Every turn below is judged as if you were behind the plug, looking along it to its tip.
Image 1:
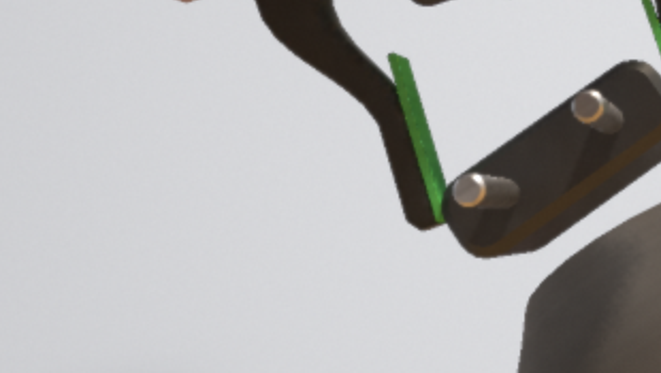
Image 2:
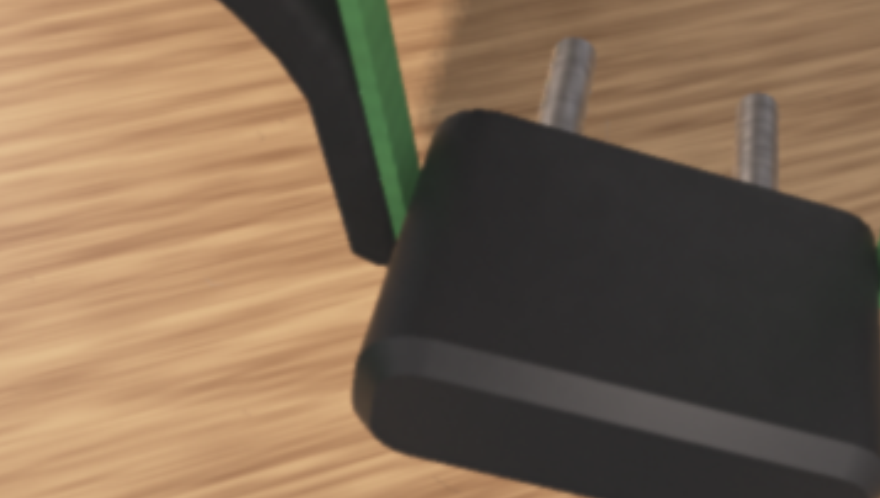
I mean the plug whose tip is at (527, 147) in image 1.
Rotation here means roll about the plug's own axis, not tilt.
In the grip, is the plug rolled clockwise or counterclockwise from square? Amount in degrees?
clockwise, 16 deg
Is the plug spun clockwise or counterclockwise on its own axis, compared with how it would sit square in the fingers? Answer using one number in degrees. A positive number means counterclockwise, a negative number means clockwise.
-16
